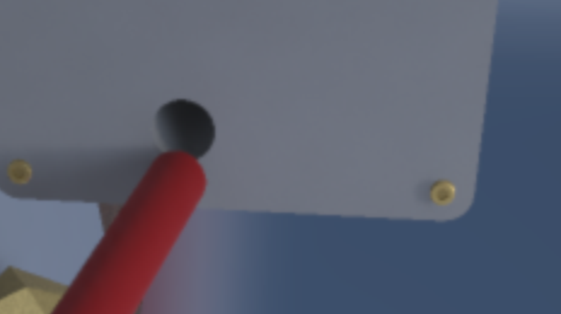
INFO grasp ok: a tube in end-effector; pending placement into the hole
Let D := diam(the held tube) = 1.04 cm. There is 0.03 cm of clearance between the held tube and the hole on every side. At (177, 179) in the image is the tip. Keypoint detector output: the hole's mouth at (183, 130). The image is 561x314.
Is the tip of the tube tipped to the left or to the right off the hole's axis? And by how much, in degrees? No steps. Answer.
Right, 7 deg

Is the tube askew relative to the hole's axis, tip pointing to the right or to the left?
Right

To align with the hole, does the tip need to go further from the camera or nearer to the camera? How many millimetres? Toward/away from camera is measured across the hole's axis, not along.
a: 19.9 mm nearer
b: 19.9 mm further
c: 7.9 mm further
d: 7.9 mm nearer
d

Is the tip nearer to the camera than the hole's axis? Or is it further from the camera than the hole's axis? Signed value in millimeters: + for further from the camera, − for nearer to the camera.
+7.9
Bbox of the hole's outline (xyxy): [151, 99, 215, 161]
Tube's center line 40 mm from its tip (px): (110, 285)
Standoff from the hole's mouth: 2.0 mm
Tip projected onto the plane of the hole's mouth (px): (179, 174)
